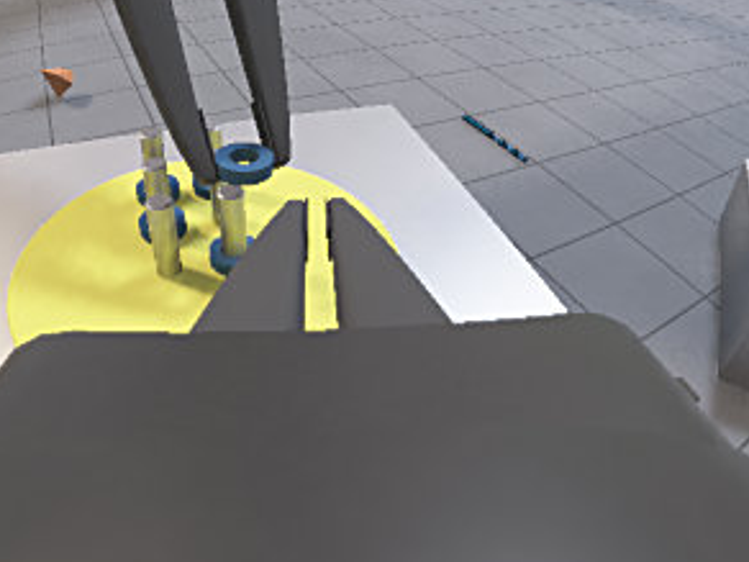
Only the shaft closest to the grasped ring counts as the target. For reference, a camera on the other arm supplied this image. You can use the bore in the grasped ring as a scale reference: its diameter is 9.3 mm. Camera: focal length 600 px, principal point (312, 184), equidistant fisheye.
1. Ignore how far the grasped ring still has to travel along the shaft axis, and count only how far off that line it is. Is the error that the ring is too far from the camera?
No
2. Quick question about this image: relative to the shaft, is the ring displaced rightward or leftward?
It's displaced rightward.
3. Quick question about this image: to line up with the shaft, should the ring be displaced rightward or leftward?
It should be displaced leftward.
